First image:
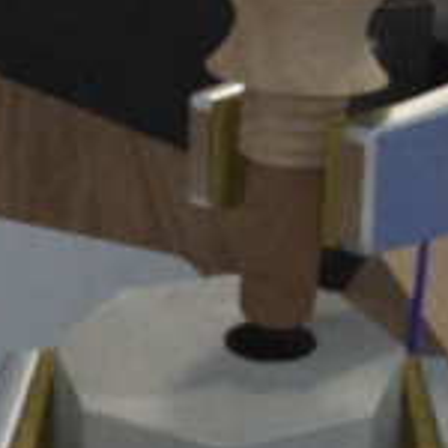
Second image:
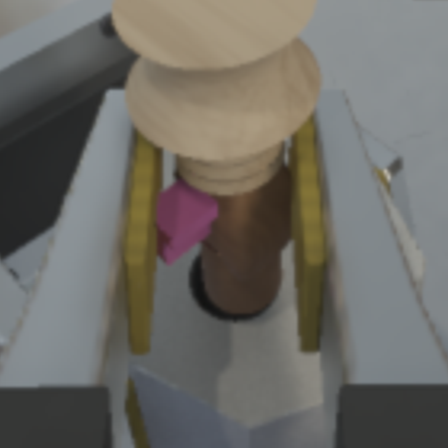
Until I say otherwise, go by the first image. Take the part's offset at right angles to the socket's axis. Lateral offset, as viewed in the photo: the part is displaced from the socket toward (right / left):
Right
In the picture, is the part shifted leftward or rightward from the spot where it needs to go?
It's shifted rightward.
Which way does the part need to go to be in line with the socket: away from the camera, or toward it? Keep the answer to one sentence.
It needs to go toward the camera.
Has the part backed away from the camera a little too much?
Yes
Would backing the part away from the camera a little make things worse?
Yes
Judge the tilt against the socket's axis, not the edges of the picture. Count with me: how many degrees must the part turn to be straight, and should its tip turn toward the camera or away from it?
4 degrees, toward the camera.
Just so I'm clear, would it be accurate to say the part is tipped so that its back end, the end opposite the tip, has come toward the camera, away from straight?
Yes
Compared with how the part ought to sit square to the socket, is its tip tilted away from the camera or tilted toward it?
Away from the camera
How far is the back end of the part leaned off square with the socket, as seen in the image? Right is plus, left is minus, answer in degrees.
3°
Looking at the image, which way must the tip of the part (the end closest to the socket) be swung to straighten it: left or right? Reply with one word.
right
